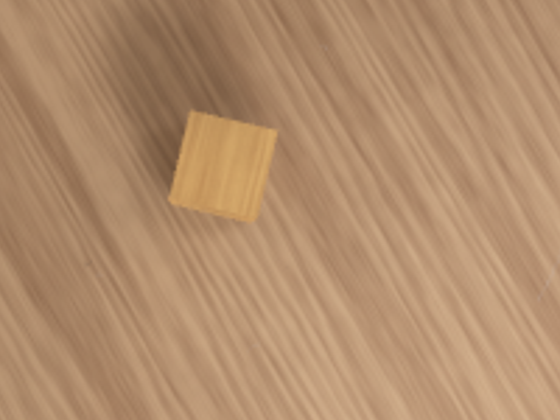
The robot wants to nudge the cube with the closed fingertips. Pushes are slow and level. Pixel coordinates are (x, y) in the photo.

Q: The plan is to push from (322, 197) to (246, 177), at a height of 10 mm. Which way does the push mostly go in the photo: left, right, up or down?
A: left

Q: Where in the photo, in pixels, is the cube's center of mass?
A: (221, 169)

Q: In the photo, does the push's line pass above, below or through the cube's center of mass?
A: Through it

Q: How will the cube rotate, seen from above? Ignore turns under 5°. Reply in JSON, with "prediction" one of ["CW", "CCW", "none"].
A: {"prediction": "none"}
